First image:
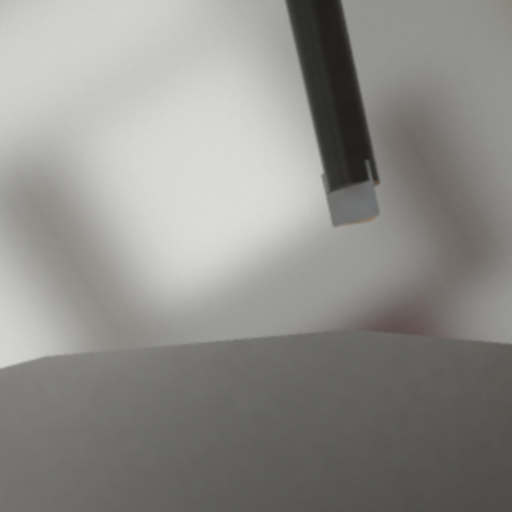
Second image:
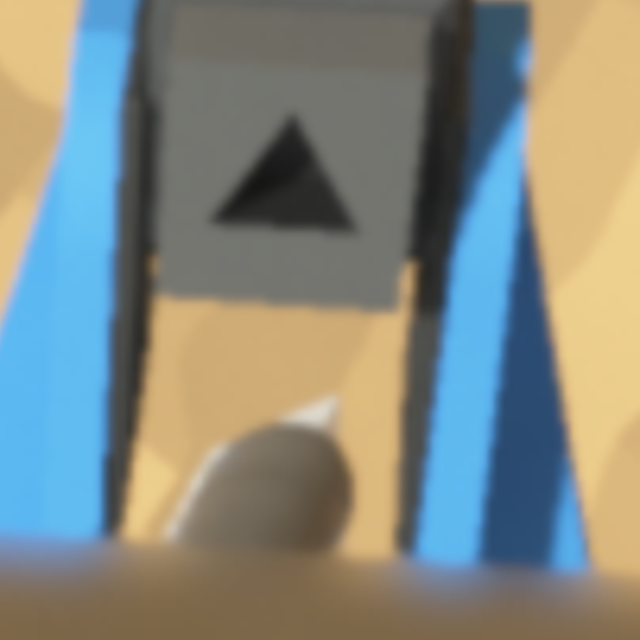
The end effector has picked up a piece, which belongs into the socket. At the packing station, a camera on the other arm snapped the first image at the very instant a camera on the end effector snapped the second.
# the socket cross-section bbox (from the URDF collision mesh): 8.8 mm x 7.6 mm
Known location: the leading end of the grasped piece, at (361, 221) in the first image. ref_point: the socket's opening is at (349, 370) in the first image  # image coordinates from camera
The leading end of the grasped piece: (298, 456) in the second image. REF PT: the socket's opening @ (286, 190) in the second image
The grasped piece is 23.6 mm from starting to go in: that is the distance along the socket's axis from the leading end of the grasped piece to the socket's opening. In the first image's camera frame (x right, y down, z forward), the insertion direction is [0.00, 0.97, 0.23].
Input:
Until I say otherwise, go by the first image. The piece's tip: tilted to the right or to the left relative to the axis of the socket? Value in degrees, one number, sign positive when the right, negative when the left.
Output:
13
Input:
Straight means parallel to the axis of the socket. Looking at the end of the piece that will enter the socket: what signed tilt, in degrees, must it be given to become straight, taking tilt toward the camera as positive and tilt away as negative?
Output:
-3°
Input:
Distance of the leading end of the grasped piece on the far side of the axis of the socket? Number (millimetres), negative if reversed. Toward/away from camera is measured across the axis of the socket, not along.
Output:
-0.2
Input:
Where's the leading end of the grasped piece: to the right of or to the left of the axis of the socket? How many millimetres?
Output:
2.0 mm right
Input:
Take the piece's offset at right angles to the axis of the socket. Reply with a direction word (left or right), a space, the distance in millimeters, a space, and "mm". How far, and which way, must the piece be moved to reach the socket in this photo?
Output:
left 2.0 mm
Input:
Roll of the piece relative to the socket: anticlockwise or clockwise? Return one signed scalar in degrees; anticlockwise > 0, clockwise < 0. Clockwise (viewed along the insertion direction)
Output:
-22
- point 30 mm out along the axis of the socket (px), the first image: (349, 178)
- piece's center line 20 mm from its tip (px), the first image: (332, 88)
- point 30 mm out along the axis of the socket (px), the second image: (252, 529)
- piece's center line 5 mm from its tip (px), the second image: (271, 510)
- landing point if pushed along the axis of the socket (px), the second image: (321, 196)
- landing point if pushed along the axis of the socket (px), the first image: (361, 371)
